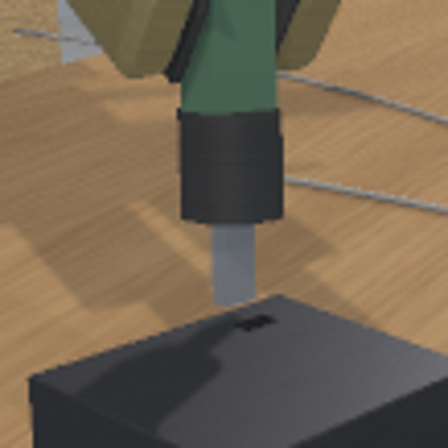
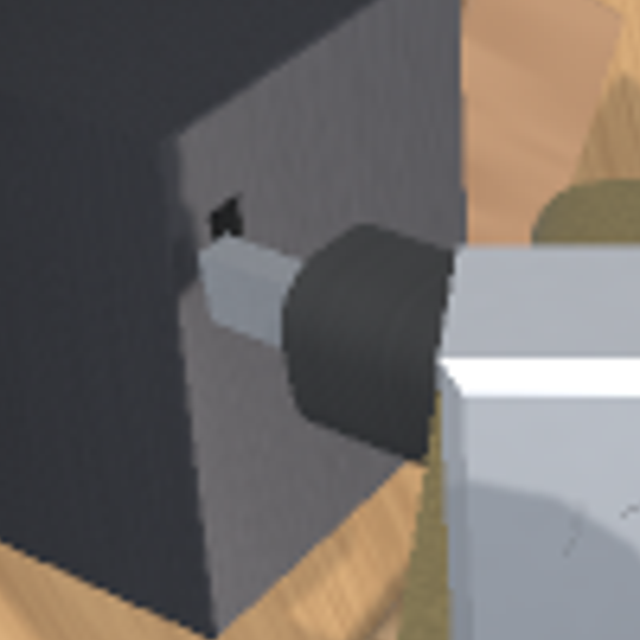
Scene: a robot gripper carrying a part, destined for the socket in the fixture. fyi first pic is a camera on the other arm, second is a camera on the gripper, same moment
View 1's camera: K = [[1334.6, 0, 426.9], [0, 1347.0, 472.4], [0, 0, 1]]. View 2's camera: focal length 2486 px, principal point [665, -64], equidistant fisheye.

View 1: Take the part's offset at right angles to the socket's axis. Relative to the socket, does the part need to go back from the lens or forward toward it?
Forward toward the lens, 2.9 mm.
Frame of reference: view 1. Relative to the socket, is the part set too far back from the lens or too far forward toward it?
Too far back from the lens, 2.9 mm.
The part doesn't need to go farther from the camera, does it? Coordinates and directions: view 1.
No, it doesn't.
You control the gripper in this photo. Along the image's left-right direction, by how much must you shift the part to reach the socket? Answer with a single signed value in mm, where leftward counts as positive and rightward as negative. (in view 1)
-3.2 mm
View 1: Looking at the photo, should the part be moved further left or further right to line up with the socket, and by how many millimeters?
Further right, 3.2 mm
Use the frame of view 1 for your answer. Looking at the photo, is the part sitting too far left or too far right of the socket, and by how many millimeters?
Too far left, 3.2 mm
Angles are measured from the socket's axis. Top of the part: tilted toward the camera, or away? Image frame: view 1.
Away
